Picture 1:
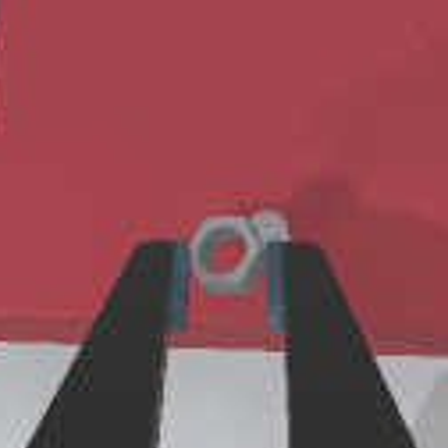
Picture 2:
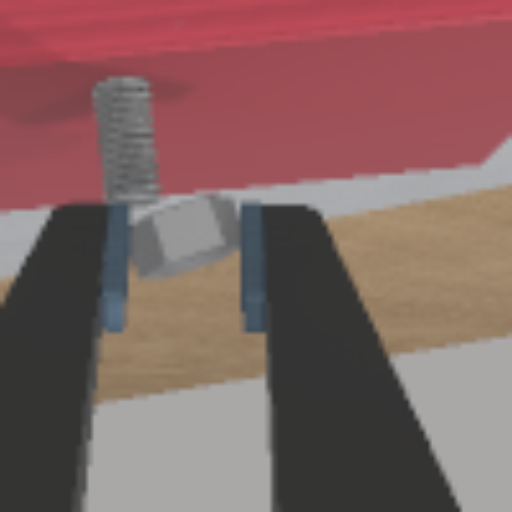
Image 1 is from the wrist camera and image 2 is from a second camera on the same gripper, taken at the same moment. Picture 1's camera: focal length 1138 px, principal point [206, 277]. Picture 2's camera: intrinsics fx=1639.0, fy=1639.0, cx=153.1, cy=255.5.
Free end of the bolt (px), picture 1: [266, 229]
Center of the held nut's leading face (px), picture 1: [234, 261]
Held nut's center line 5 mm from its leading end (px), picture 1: [222, 250]
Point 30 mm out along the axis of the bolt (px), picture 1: [242, 145]
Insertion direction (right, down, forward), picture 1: [0.15, 0.29, 0.95]
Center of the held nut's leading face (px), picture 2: [177, 212]
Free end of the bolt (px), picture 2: [133, 203]
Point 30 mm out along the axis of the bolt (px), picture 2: [164, 504]
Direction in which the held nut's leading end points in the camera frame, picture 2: [-0.31, -0.94, 0.15]
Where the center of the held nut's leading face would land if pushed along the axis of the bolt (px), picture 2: [174, 187]
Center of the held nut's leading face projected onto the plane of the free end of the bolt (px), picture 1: [236, 267]
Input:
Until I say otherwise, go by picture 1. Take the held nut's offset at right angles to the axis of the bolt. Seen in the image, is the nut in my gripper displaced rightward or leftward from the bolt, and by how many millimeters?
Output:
Leftward, 5.8 mm
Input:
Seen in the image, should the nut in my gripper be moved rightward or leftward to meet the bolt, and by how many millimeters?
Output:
Rightward, 5.8 mm
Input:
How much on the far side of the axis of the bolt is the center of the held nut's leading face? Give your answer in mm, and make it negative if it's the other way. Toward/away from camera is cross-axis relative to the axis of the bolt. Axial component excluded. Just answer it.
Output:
-4.0
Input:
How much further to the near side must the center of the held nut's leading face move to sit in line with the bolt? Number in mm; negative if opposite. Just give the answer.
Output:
-4.0
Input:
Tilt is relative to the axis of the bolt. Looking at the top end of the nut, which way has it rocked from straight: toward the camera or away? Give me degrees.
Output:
Away from the camera, 5°
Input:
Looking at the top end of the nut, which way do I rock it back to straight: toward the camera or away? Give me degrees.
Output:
Toward the camera, 5°
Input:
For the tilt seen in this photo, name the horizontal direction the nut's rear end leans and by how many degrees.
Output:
Left, 11°
